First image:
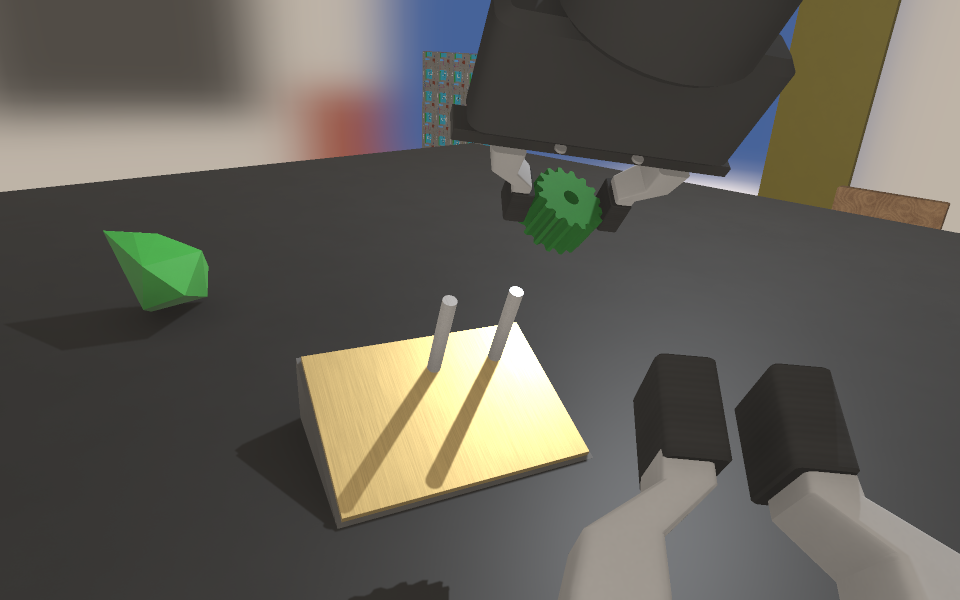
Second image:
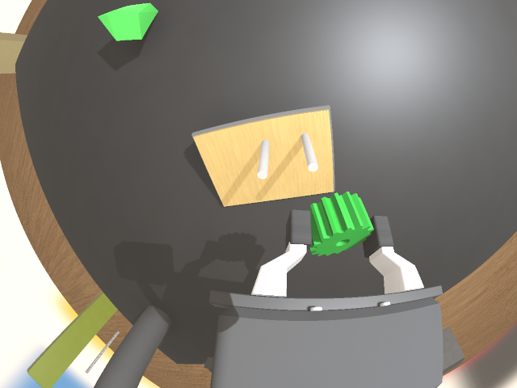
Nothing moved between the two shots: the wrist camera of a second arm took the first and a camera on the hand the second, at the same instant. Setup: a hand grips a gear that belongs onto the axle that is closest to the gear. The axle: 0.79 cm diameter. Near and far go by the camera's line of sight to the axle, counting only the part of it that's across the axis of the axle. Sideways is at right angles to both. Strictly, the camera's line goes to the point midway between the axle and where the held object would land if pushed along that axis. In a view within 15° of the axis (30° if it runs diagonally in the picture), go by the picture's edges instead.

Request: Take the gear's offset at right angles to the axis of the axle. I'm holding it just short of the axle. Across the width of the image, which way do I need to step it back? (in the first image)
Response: To the left.

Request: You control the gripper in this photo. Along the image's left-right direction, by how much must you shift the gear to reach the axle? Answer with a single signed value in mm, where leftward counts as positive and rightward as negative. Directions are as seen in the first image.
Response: +4 mm

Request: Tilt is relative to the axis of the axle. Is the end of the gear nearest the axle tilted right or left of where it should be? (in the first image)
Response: left

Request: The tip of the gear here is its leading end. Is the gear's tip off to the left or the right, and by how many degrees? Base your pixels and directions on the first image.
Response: The left, 15.9°

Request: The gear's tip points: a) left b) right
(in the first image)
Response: a

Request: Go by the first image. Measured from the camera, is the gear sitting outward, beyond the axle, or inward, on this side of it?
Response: Outward

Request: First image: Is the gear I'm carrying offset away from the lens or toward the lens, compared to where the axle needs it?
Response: It's offset away from the lens.

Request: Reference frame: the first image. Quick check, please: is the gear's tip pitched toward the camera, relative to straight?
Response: No

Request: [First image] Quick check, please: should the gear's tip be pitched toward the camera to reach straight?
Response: Yes

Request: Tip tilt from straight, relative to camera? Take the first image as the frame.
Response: 7.5° away from the camera.
